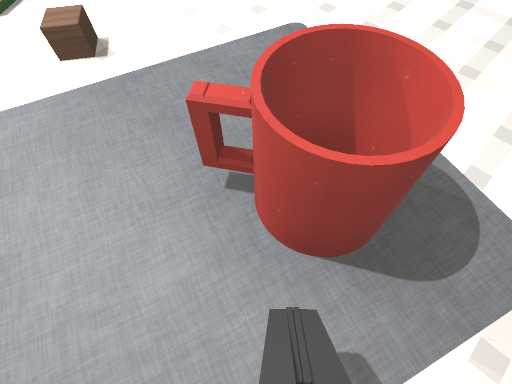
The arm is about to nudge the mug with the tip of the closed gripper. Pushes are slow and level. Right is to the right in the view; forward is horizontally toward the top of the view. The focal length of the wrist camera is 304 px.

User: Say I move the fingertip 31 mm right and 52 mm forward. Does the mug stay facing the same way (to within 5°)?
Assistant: No

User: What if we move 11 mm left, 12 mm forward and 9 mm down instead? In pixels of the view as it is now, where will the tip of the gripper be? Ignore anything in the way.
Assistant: [257, 291]
